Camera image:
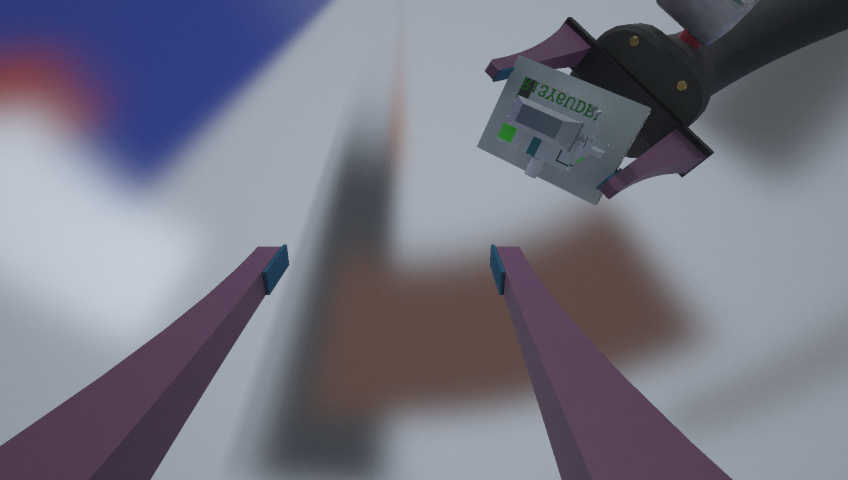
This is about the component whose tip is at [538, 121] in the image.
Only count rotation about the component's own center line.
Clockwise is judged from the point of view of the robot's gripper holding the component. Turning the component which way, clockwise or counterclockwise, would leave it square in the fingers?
counterclockwise
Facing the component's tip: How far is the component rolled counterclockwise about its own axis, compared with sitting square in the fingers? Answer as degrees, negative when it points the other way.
20
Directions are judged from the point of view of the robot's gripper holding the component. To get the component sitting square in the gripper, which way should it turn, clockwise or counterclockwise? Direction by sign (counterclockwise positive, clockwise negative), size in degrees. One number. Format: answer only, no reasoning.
20
